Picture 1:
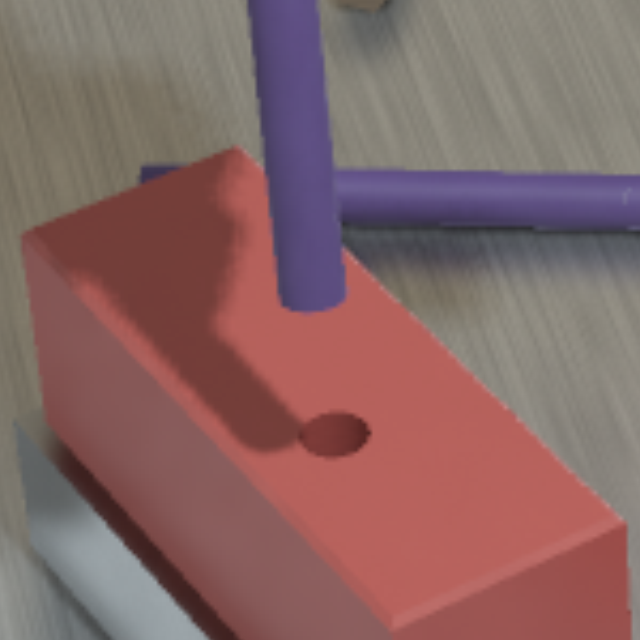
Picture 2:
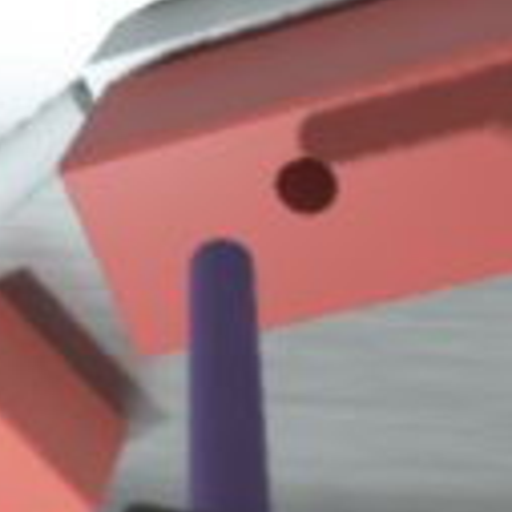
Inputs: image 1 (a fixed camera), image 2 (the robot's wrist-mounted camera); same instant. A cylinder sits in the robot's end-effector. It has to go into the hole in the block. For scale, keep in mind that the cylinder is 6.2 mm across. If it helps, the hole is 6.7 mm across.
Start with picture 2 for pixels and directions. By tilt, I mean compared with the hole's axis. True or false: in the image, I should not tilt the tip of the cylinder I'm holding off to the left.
True
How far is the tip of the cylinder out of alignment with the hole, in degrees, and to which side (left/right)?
10.4 degrees, left
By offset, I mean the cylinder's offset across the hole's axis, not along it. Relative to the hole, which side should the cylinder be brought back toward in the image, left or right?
Right
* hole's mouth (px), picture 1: (334, 434)
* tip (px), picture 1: (313, 296)
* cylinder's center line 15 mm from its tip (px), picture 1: (297, 147)
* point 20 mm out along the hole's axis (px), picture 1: (318, 266)
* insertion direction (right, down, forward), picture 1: [0.03, 0.81, 0.58]
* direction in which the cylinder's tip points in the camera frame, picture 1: [0.06, 0.91, 0.42]
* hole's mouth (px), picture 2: (306, 186)
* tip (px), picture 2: (221, 267)
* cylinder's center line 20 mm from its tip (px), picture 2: (225, 389)
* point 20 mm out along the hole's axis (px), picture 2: (280, 280)
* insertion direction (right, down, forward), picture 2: [0.18, -0.41, 0.89]
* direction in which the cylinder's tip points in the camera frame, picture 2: [0.00, -0.43, 0.90]
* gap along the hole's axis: 0.021 m
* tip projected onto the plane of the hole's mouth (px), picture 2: (255, 170)
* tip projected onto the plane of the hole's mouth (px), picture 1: (329, 474)
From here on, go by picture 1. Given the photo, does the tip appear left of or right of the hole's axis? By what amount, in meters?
0.001 m left
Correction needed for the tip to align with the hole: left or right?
right
